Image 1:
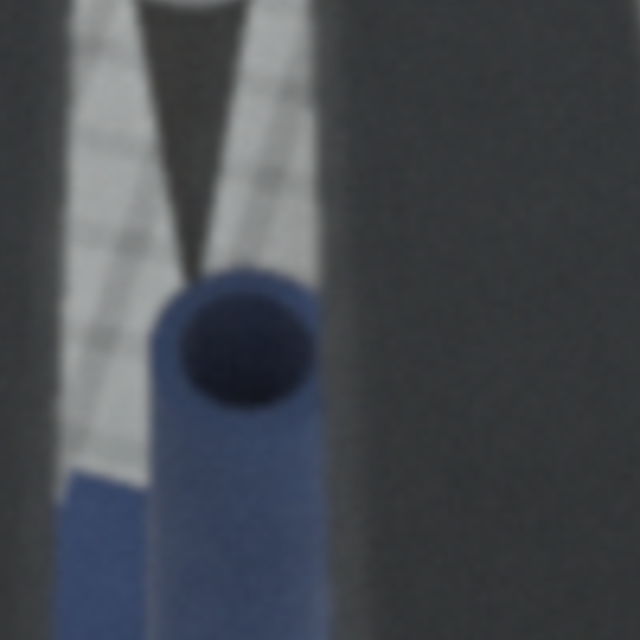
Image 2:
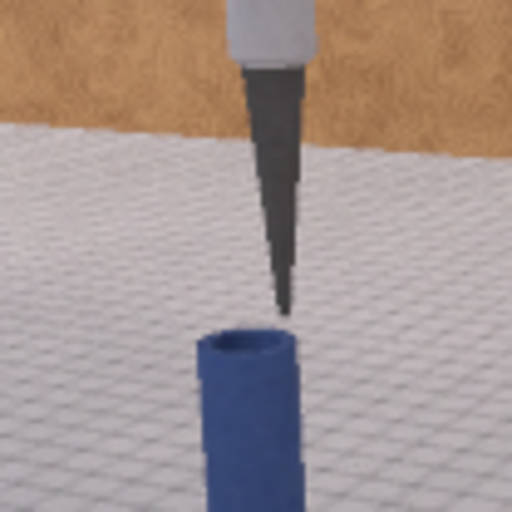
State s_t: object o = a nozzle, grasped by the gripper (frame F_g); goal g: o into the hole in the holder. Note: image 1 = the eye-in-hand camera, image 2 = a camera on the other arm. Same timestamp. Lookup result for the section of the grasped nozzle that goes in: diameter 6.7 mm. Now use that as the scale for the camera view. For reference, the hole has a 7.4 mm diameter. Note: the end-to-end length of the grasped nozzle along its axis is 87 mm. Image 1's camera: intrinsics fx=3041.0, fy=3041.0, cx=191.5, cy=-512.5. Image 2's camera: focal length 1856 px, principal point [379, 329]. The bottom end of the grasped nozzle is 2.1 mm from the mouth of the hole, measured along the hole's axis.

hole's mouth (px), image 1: [246, 350]
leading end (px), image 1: [191, 273]
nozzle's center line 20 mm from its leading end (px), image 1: [191, 33]
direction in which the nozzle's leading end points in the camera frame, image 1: [0.00, 0.76, 0.65]
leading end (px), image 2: [284, 316]
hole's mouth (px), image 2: [246, 341]
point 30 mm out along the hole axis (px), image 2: [229, 54]
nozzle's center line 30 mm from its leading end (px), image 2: [271, 29]
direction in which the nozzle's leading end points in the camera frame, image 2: [0.03, 0.96, 0.28]
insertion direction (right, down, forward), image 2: [0.04, 0.96, 0.29]
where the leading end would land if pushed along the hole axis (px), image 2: [285, 335]
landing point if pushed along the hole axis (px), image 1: [191, 296]
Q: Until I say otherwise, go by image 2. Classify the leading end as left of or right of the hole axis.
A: right
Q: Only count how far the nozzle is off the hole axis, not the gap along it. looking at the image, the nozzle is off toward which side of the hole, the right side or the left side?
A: the right side
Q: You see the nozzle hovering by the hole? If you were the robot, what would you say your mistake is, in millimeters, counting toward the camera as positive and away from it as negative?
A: -2 mm
